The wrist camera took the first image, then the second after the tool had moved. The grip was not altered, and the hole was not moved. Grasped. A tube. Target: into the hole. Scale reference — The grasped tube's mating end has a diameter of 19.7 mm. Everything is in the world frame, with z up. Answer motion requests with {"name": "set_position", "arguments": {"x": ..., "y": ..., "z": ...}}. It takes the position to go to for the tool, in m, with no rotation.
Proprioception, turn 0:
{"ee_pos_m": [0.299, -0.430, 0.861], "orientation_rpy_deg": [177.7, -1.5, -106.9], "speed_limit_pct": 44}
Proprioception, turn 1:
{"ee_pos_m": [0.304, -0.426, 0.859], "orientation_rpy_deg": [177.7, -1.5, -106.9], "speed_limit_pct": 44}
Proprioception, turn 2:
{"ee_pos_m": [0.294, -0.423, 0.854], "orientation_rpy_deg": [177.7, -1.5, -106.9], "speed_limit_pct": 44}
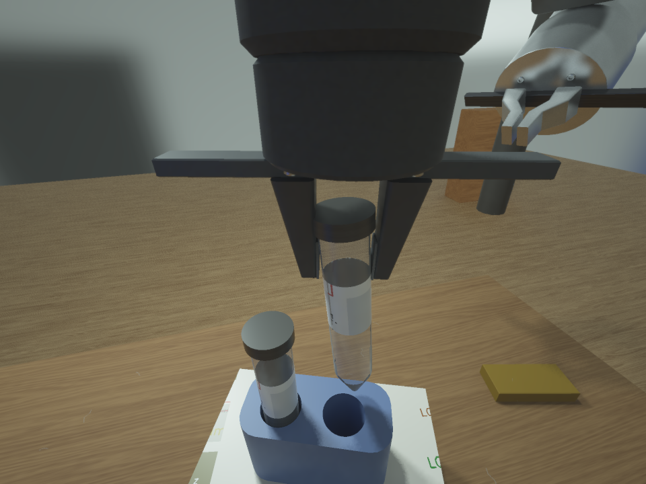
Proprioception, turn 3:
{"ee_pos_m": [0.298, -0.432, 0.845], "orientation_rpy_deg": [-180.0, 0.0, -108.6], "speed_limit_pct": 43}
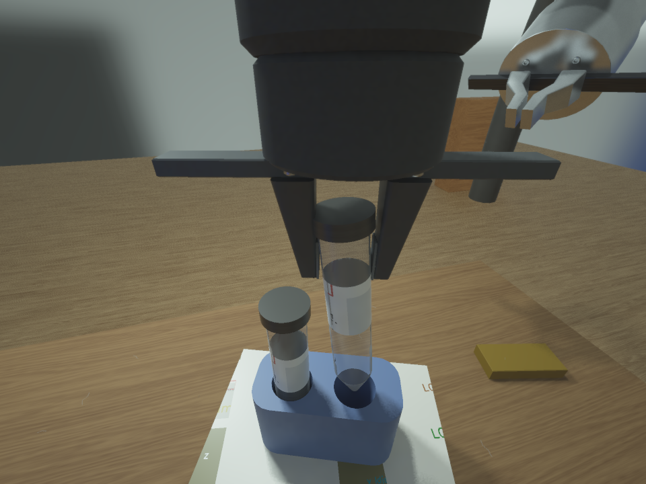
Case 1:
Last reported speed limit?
43%
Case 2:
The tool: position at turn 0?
[0.299, -0.430, 0.861]
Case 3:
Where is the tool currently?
[0.298, -0.432, 0.845]
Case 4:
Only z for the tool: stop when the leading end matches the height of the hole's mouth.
{"name": "set_position", "arguments": {"x": 0.298, "y": -0.432, "z": 0.845}}
